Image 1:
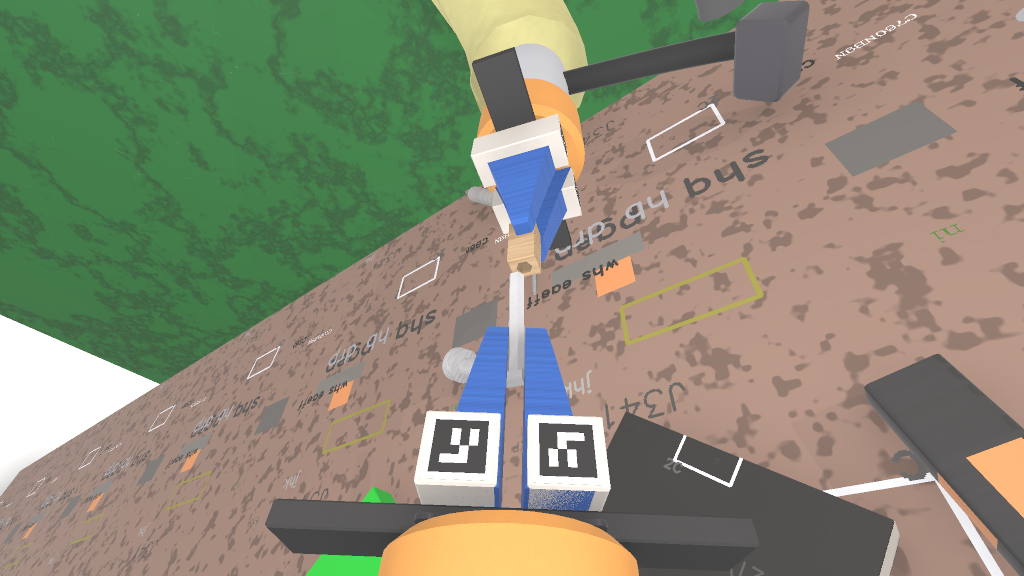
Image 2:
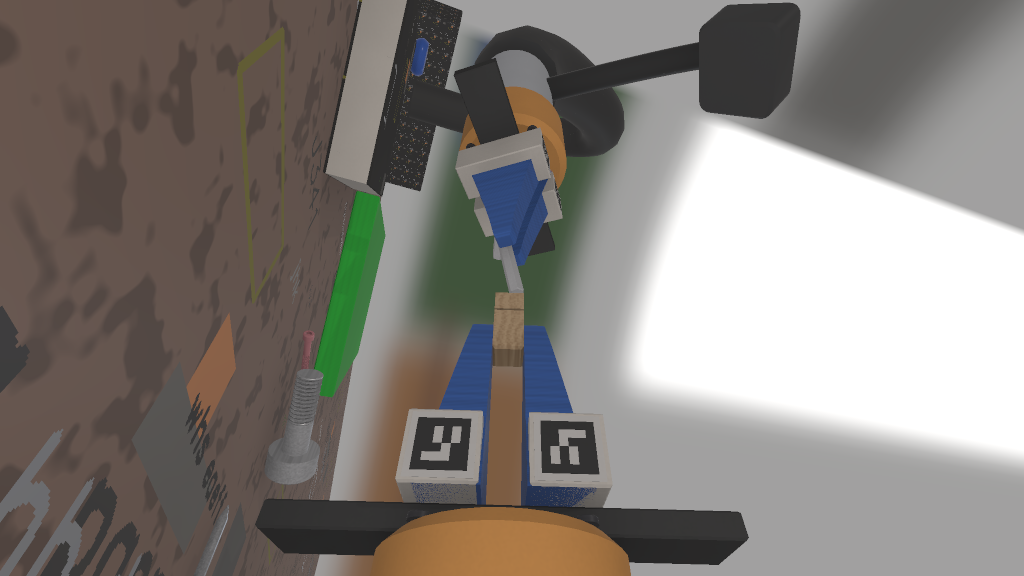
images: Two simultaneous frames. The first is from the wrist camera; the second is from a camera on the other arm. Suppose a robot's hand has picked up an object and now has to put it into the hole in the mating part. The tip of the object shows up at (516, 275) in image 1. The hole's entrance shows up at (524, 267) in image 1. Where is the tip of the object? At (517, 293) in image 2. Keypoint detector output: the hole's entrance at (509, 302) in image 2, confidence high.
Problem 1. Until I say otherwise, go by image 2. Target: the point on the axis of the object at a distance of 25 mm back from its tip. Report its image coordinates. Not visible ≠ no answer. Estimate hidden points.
(506, 251)
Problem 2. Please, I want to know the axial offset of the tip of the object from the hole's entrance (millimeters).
6.6 mm
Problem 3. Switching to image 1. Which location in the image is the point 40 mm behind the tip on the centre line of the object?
(516, 379)
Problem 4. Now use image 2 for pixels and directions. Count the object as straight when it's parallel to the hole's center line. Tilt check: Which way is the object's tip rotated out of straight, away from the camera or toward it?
The tip is rotated 2° toward the camera.
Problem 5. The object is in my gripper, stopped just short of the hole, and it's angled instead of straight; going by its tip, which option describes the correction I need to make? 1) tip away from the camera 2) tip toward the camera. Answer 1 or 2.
1
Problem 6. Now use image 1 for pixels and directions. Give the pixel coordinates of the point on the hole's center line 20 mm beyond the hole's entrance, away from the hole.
(523, 306)
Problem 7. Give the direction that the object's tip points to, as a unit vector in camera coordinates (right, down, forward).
[0.01, -0.81, 0.58]
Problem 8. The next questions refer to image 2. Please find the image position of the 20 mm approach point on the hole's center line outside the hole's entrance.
(510, 264)
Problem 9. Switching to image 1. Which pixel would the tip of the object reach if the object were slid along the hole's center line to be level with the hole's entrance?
(517, 263)
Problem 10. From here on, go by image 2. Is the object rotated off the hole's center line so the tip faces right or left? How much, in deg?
right, 10°
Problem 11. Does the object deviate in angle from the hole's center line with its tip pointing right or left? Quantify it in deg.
right, 10°
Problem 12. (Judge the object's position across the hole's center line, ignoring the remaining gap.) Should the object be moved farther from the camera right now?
No
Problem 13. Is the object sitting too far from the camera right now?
Yes
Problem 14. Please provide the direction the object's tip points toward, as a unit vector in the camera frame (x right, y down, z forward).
[0.16, 0.67, -0.73]
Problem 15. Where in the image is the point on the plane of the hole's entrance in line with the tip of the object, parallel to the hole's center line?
(516, 306)
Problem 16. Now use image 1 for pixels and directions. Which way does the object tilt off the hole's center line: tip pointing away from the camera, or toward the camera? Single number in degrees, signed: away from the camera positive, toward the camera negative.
-10
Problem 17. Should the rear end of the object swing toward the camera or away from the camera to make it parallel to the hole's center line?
toward
